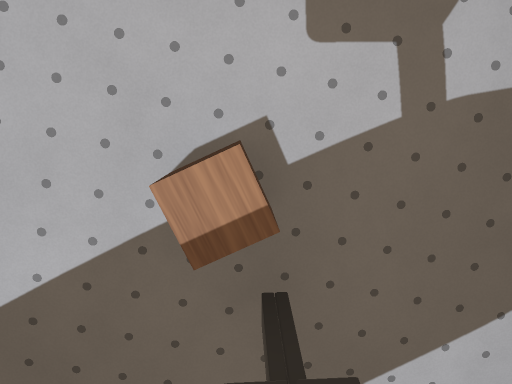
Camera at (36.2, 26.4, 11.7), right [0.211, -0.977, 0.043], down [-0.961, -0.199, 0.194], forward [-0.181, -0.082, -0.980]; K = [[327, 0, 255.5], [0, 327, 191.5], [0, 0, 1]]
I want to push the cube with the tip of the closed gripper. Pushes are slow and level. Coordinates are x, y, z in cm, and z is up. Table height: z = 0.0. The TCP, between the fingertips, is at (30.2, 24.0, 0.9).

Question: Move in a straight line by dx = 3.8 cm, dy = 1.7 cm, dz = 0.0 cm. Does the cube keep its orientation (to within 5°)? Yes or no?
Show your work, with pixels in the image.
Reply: The push goes from (274, 307) to (249, 195).
In the image, it goes mostly up.
The center of mass is at (219, 198).
The push's line passes right of the center of mass.
Pushing up, right of the center of mass, turns it counterclockwise.
Answer: No

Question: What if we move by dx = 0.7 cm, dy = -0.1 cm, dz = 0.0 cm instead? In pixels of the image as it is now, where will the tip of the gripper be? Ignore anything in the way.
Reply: (280, 289)
